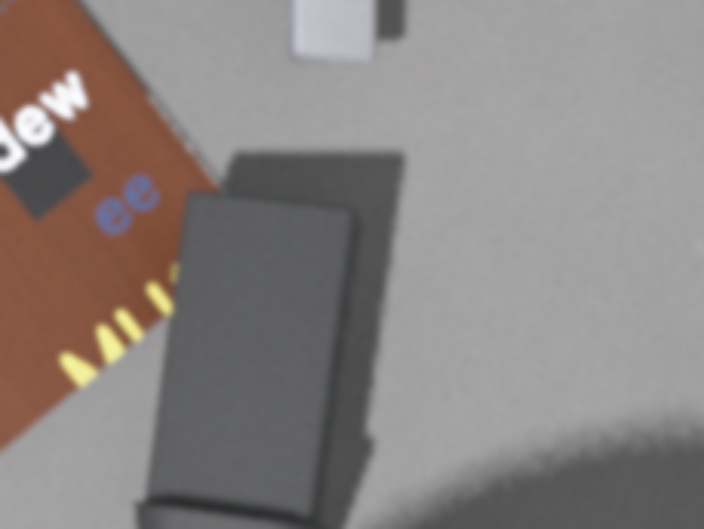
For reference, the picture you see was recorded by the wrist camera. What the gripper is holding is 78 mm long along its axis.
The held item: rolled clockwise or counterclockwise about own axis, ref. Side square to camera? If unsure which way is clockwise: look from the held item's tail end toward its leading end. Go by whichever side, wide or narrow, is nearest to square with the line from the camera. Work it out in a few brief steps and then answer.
Across its leading end, its midline runs from [194, 197] to [360, 215]
Square to the camera, that would run from [193, 195] to [360, 217]
So it's rolled about 9° counterclockwise
So: counterclockwise
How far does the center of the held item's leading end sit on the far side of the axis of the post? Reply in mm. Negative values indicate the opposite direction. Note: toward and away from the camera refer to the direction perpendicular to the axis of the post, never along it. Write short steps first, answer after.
Leading end at [276, 206], post at [332, 63]
Gap along the axis ≈ 11.3 mm
Pushed straight on, it lands at [277, 61]
Its miss has a component of 3.4 px towards the camera
Scale that way ≈ 2.87 px/mm
Offset = 3.4 / 2.87 = 1.2 mm
So: -1.2
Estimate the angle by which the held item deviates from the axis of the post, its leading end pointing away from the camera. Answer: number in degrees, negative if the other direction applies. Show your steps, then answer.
If it were straight, the held item would be seen about 82° from end-on
It's seen about 81° from end-on
Its tail end leans 82 - 81 = 1° towards the camera, so its leading end points away from the camera
So: 1
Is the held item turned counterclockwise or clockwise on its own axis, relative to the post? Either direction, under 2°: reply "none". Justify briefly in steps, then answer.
Across its leading end, its midline runs from [194, 197] to [360, 215]
Matched to the post, that would run from [194, 192] to [357, 220]
So it's rolled about 21° counterclockwise
So: counterclockwise
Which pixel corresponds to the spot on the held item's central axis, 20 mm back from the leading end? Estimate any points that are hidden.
[241, 457]
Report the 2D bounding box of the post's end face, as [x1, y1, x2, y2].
[292, 60, 371, 66]
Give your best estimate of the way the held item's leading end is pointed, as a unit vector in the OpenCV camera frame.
[0.14, -0.99, -0.06]
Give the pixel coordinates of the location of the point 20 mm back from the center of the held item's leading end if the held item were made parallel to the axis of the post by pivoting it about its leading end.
[275, 460]
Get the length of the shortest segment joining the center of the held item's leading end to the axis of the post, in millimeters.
4.5 mm
